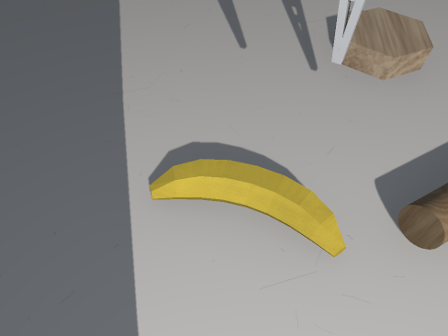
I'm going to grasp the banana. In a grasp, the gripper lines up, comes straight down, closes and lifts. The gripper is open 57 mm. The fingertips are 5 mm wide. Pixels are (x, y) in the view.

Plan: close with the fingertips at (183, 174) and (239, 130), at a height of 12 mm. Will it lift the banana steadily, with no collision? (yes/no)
no
